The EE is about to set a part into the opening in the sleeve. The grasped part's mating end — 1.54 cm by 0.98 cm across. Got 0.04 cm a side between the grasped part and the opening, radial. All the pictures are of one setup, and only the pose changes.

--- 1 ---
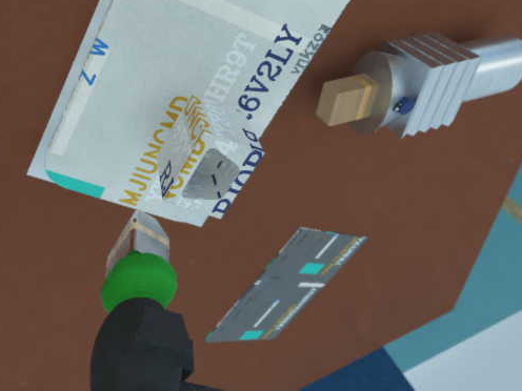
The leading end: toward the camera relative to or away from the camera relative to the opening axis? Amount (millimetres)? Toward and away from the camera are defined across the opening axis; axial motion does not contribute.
Away, 0.4 mm

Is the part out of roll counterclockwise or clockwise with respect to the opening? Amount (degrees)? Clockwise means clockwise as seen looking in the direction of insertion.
Counterclockwise, 1 deg

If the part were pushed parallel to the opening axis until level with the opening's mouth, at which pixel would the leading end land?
[138, 193]

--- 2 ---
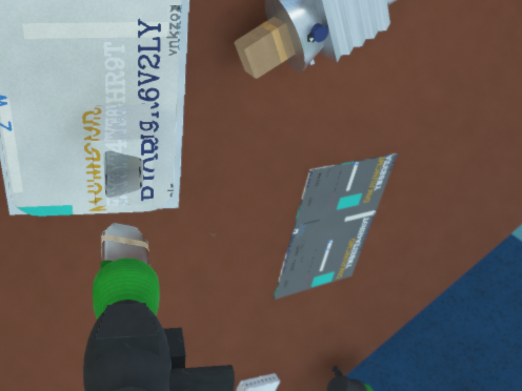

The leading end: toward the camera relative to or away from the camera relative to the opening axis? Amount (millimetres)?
0.0 mm

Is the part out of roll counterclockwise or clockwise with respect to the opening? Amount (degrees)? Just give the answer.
0 deg

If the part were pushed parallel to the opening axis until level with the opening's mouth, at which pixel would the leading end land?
[123, 174]

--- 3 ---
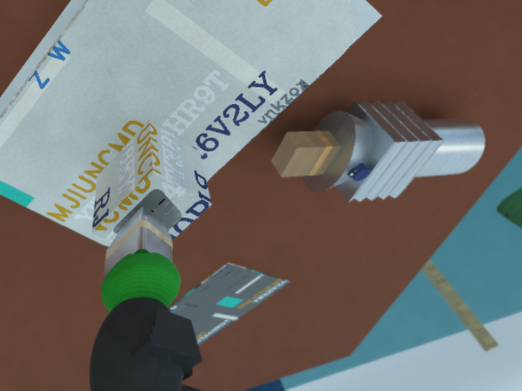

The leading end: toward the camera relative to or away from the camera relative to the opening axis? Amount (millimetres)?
Toward, 0.3 mm

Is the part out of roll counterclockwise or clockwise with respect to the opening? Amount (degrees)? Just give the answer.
Counterclockwise, 6 deg

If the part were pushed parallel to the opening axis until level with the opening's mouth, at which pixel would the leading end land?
[142, 219]

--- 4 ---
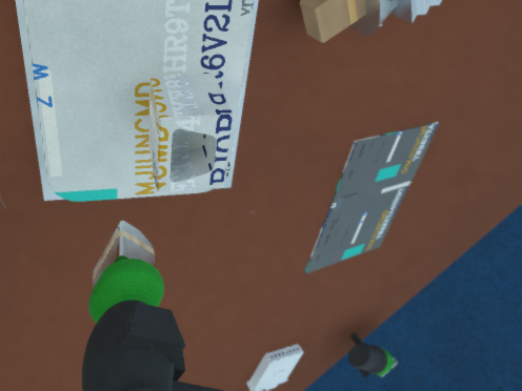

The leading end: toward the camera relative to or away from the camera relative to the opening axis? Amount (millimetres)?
Away, 11.9 mm

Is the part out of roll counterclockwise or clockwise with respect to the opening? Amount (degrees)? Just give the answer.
Clockwise, 24 deg

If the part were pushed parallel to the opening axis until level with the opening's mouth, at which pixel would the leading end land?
[122, 205]

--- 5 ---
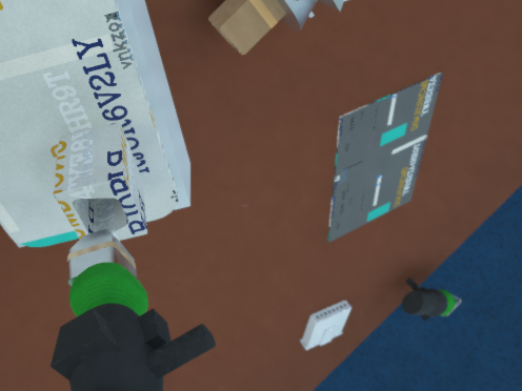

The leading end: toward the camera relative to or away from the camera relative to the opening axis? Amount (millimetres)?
Toward, 0.2 mm

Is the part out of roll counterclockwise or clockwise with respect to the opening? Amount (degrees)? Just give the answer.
Counterclockwise, 16 deg

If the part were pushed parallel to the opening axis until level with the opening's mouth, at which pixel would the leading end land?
[103, 215]

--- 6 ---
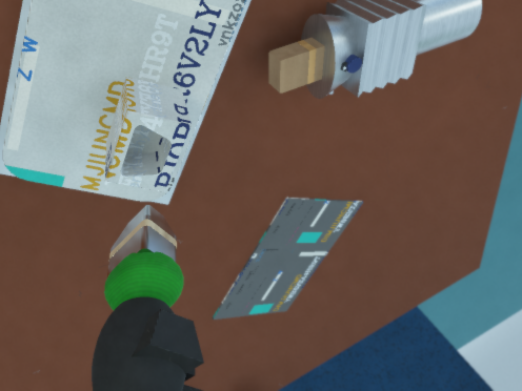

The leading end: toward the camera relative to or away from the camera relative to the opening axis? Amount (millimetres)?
Away, 3.7 mm

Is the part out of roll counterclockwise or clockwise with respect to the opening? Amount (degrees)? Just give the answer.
Clockwise, 15 deg

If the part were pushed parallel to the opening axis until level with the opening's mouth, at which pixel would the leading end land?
[143, 166]

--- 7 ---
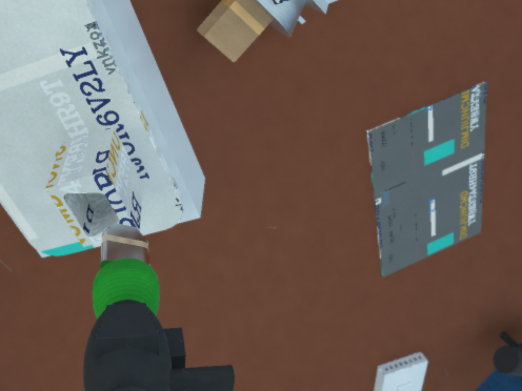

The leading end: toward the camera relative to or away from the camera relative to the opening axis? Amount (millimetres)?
Toward, 6.5 mm

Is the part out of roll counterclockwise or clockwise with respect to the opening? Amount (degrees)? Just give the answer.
Clockwise, 22 deg

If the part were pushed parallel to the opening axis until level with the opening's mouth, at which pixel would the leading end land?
[129, 198]

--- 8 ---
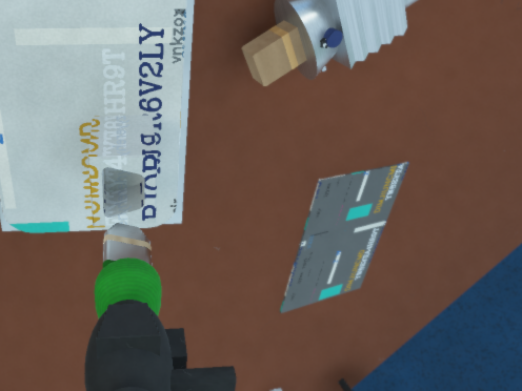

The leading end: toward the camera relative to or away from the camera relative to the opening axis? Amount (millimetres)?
Away, 1.8 mm

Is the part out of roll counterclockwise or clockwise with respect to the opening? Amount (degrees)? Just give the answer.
0 deg

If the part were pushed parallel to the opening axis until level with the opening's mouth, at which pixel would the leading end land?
[126, 198]
